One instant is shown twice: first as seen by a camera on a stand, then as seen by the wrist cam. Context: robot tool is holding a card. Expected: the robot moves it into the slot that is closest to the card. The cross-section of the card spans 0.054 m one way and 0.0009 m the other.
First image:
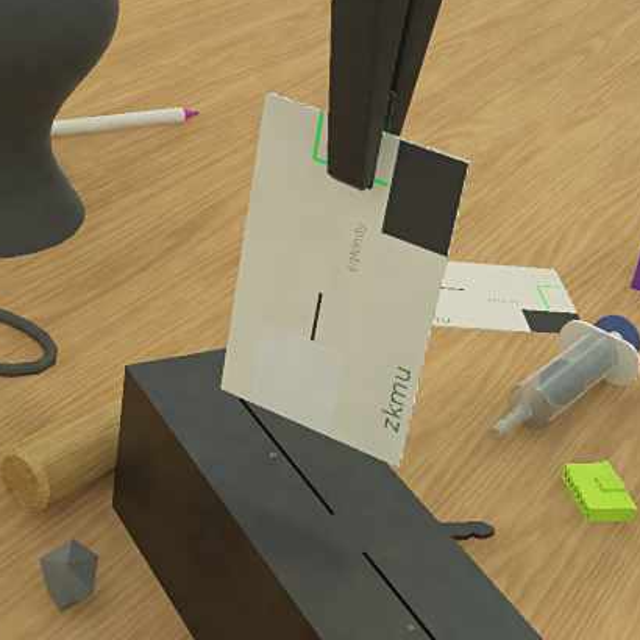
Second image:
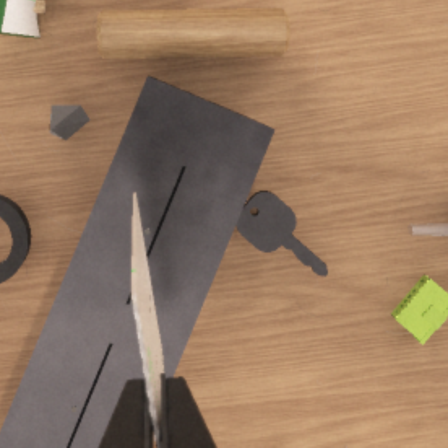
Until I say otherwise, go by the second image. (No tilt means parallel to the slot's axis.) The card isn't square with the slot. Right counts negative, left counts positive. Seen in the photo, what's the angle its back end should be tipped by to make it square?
2°

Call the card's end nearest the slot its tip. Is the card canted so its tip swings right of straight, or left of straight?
Left

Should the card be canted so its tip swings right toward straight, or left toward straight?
Right

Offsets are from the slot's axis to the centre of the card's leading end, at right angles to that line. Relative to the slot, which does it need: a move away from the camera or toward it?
toward

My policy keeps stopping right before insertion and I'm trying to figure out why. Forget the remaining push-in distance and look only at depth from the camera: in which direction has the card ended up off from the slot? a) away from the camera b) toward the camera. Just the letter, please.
a

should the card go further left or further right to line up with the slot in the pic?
further right

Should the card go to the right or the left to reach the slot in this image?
The right

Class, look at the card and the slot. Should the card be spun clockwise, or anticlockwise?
clockwise

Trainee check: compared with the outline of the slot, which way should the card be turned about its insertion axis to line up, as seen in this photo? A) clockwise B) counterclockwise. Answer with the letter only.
A

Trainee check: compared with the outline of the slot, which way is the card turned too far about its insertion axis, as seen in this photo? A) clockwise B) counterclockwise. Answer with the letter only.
B

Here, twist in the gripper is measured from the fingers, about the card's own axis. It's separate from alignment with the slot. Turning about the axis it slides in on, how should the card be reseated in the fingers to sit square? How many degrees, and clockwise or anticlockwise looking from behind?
6 degrees clockwise

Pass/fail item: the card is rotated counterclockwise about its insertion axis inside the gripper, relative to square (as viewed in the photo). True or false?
True

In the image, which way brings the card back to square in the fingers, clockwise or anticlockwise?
clockwise
